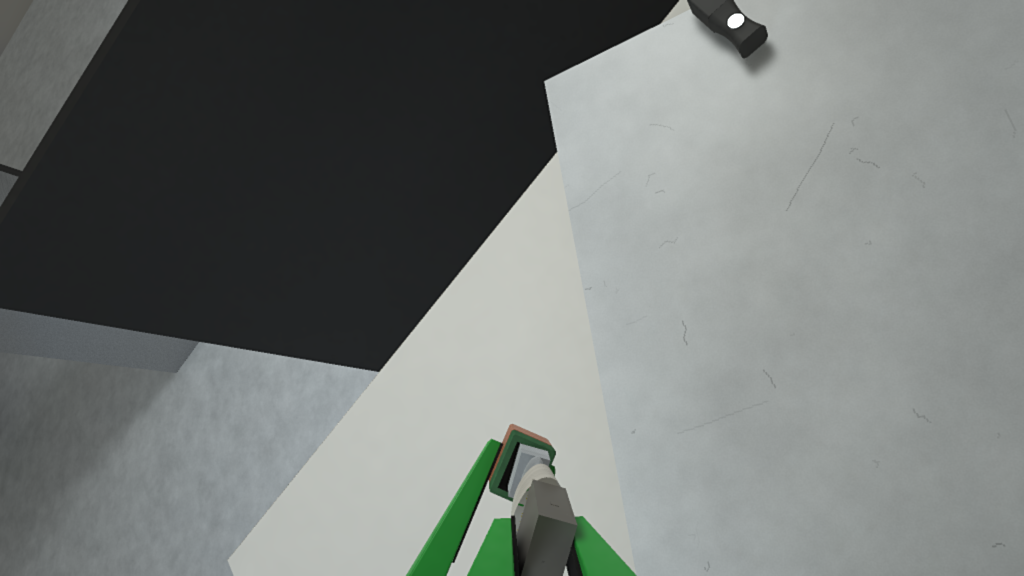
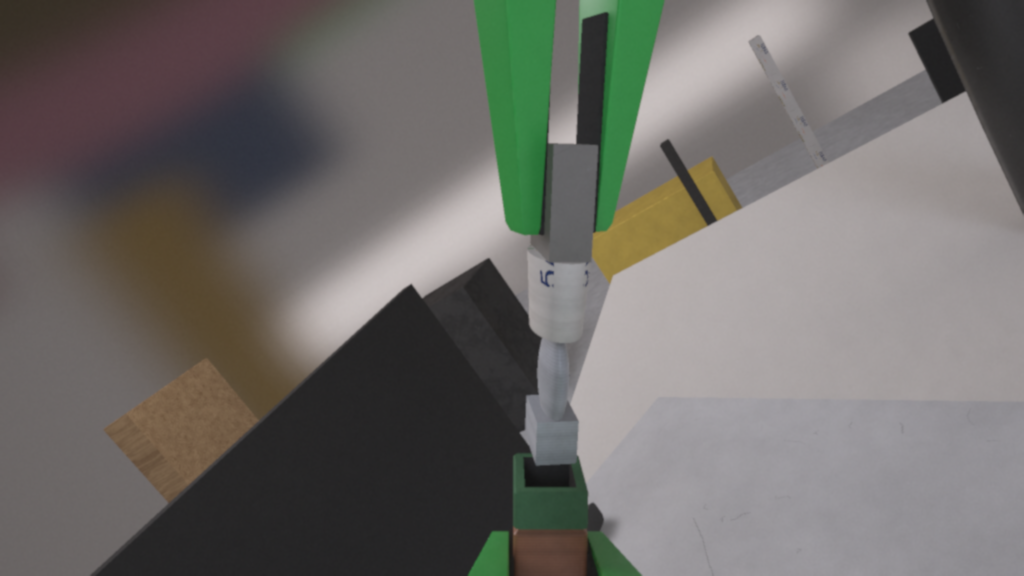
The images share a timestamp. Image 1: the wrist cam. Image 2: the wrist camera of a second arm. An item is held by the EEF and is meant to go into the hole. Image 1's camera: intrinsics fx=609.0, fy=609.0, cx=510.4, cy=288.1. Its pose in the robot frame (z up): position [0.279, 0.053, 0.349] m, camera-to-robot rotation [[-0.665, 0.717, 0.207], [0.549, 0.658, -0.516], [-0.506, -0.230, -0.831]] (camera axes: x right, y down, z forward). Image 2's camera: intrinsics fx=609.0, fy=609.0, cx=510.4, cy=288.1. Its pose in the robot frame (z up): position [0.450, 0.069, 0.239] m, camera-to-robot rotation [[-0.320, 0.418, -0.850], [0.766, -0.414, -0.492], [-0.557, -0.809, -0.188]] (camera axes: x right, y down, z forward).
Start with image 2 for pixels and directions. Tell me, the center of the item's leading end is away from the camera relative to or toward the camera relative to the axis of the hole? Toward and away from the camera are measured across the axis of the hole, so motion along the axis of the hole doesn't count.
Away

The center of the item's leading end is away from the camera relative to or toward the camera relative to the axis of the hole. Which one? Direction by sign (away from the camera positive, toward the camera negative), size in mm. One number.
2.2
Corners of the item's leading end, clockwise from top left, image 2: [526, 436], [561, 434], [575, 463], [536, 465]
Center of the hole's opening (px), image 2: [548, 471]

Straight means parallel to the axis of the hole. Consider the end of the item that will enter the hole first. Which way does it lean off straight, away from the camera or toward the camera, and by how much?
Away from the camera, 6°

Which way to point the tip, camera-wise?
Toward the camera.
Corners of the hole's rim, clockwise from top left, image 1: [517, 441], [548, 455], [528, 501], [497, 487]
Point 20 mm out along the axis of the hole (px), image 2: [549, 379]

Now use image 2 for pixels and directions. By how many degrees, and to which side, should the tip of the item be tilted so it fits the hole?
2° to the right

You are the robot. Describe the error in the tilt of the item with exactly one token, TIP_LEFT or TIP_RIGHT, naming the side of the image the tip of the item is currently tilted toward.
TIP_LEFT

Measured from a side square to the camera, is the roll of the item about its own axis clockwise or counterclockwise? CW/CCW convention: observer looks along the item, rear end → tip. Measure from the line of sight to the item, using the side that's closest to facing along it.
Counterclockwise

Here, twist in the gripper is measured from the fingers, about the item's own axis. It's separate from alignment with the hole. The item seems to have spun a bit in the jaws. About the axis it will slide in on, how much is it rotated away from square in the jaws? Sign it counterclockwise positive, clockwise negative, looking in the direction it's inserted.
-17°

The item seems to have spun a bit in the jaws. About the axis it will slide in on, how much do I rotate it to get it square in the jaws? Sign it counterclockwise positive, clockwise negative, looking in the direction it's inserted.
17°
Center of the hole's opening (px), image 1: [522, 471]
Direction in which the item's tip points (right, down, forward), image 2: [-0.02, 0.97, 0.24]
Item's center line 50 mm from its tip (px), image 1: [538, 540]

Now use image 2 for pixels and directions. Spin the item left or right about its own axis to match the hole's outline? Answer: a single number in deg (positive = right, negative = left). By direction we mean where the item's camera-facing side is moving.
-8

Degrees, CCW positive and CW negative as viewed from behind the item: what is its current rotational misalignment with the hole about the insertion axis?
8°
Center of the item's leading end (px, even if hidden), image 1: [527, 467]
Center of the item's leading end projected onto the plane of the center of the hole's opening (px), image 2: [549, 466]
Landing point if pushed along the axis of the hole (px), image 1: [526, 465]

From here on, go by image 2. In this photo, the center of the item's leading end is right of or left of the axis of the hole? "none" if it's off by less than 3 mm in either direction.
none

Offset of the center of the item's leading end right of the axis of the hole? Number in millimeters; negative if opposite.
0.2
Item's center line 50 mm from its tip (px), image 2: [560, 215]
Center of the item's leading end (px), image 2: [549, 449]
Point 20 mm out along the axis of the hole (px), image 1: [527, 486]

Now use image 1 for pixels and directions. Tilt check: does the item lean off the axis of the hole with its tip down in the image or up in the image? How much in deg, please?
Up, 6°
